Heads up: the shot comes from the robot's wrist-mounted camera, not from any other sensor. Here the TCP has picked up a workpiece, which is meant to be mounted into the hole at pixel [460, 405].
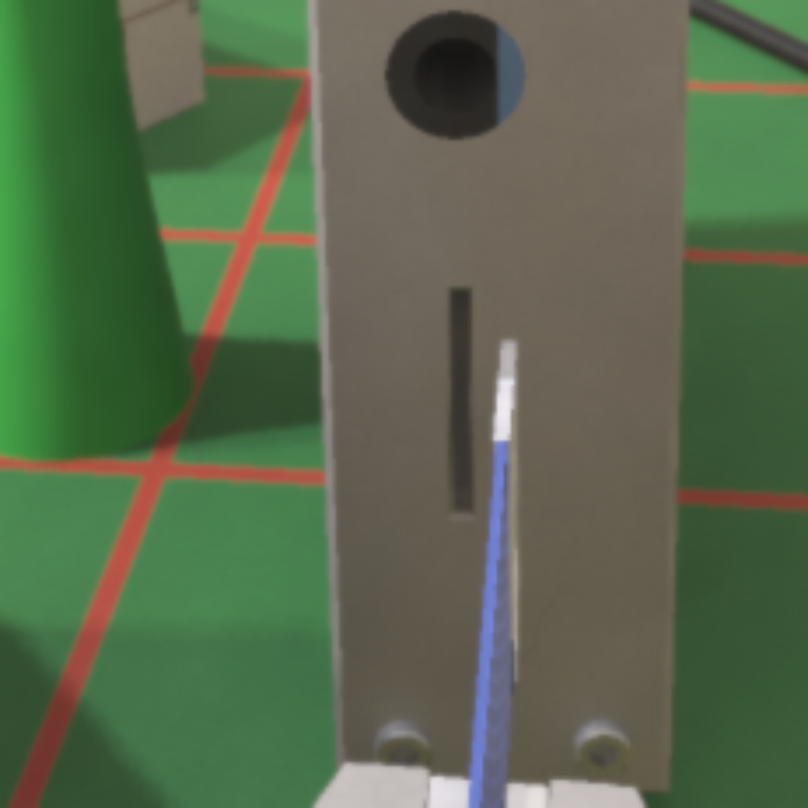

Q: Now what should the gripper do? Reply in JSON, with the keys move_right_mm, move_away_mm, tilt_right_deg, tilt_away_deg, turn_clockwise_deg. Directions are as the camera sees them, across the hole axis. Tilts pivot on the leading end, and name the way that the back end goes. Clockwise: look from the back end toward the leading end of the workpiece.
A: {"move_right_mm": -3.5, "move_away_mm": 8.8, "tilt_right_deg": 3, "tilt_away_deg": -3, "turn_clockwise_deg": 1}
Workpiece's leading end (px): (511, 465)
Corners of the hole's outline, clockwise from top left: (448, 290), (467, 290), (470, 515), (452, 515)
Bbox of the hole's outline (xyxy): [448, 290, 470, 515]
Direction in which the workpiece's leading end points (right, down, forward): [0.07, -0.37, 0.93]
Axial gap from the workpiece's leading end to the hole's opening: 20.4 mm
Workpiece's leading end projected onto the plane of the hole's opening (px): (506, 301)
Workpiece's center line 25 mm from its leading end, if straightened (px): (519, 741)
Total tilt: 5 deg
